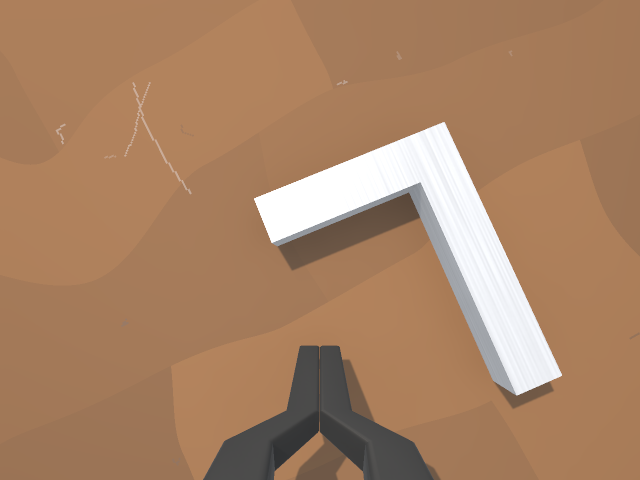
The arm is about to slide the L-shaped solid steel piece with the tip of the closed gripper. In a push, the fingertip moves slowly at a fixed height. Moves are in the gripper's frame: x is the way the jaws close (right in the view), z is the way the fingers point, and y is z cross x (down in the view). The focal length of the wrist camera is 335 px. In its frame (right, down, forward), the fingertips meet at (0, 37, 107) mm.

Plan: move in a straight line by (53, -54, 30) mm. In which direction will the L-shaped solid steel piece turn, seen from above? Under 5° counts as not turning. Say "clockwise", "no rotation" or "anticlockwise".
anticlockwise

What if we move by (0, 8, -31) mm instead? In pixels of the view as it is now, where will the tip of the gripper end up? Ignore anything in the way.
(318, 471)

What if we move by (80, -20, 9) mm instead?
(567, 290)
